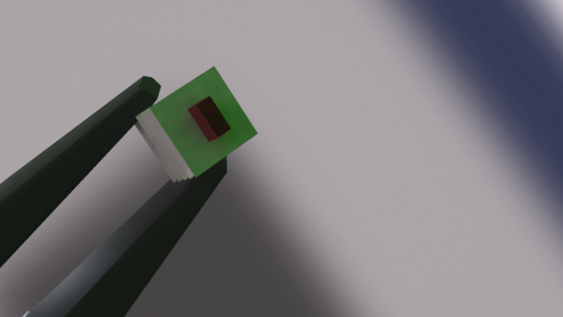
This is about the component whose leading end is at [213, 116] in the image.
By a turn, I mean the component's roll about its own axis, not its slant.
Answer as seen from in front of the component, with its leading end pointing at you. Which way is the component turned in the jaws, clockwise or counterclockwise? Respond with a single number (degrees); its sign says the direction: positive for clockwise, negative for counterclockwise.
+16

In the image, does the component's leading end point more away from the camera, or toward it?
Toward

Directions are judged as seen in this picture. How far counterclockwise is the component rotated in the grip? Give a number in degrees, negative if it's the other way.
-16
